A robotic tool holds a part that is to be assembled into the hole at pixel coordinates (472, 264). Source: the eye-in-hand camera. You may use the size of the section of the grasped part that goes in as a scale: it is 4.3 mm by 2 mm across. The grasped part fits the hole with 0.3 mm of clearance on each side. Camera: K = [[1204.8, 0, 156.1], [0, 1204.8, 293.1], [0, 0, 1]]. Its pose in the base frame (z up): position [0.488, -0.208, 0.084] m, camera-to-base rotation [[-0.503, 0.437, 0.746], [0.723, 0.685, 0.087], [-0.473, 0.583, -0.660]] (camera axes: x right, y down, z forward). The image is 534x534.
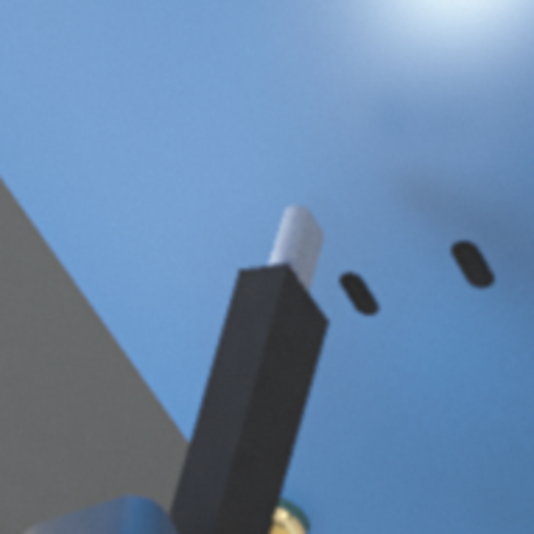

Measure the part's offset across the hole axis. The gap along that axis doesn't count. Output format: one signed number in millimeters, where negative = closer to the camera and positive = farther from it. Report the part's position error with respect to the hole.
-2
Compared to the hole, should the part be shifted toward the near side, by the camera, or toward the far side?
Toward the far side, 2 mm.
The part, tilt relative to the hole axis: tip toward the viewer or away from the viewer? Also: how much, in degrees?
Toward, 10°
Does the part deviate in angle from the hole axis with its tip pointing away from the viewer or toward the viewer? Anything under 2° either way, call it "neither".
Toward
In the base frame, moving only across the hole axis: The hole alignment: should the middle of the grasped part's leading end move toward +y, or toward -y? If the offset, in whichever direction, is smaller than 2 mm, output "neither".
+y
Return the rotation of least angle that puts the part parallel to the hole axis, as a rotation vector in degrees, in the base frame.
[17, -5, 0]
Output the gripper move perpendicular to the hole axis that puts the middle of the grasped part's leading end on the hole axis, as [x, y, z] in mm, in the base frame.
[-1.8, 12.9, 0.0]
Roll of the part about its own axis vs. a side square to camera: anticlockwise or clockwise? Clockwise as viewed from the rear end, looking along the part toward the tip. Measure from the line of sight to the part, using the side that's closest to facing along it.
Anticlockwise
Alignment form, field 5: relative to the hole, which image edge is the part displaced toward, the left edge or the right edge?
Left edge
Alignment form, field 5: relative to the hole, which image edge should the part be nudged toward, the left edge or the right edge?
Right edge
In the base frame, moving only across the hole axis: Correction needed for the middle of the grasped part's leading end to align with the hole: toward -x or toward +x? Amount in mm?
-x, 2 mm
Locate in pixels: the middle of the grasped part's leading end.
[305, 222]
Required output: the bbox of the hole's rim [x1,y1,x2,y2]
[450, 240, 495, 288]
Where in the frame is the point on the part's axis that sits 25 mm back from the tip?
[223, 514]
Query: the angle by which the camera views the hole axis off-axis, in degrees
39°
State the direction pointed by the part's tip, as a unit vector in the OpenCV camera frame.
[0.28, -0.80, 0.54]
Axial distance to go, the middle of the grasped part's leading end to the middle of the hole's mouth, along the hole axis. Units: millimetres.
8 mm
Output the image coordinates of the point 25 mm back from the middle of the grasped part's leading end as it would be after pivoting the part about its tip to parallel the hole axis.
[149, 439]
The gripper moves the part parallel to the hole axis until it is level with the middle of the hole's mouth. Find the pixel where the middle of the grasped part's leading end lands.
[346, 165]
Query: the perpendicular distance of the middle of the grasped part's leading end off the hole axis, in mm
13 mm
